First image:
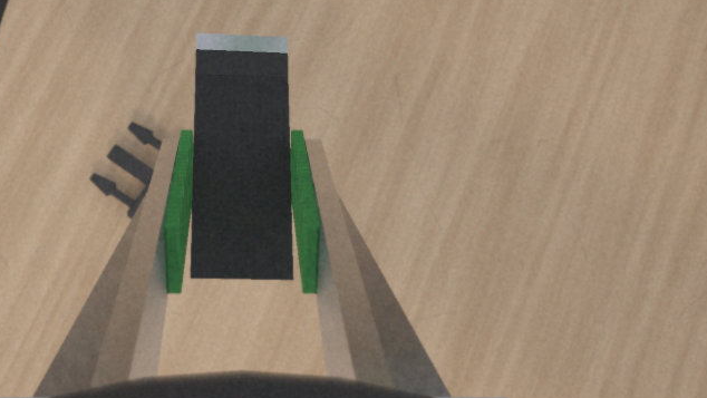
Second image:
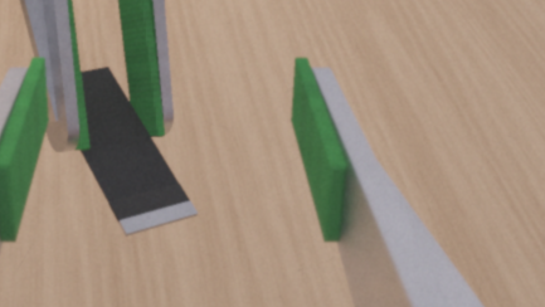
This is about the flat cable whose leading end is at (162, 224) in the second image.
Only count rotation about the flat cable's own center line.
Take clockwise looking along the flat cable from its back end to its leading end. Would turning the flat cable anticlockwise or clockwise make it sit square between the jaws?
Anticlockwise
